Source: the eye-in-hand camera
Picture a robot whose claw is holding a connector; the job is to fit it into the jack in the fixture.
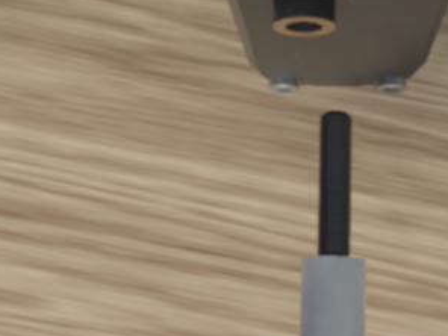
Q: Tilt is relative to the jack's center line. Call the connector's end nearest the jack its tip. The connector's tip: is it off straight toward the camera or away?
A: Away, by 3°.
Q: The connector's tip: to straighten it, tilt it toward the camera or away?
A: Toward, by 3°.
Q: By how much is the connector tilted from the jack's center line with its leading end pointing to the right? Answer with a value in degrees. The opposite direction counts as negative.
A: +1
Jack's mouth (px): (304, 26)
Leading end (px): (336, 113)
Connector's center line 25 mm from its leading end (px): (332, 317)
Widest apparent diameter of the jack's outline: 38 px
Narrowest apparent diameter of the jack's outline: 11 px
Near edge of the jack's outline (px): (303, 21)
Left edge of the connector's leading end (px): (324, 113)
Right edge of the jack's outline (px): (323, 26)
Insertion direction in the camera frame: [0.00, -1.00, 0.06]
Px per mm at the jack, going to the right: 8.1
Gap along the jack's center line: 10.8 mm
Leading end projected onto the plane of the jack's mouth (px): (336, 26)
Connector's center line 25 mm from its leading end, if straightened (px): (336, 317)
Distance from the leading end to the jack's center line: 4.0 mm
